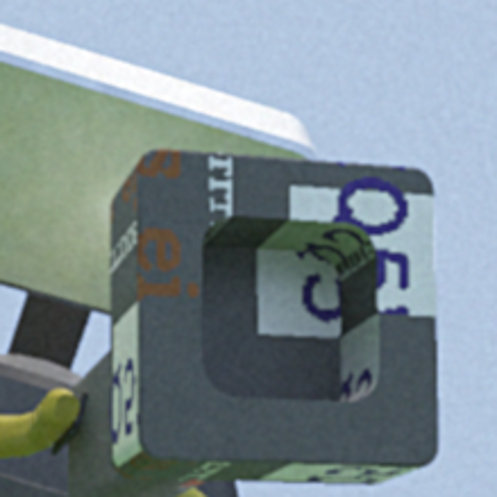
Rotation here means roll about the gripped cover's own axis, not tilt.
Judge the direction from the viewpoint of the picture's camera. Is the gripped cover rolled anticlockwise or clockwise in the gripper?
Anticlockwise
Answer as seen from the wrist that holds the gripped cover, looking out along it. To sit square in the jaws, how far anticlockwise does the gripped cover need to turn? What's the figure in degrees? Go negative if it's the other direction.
16
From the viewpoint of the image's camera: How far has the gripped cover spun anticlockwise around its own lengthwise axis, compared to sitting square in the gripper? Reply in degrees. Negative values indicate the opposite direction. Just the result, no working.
16
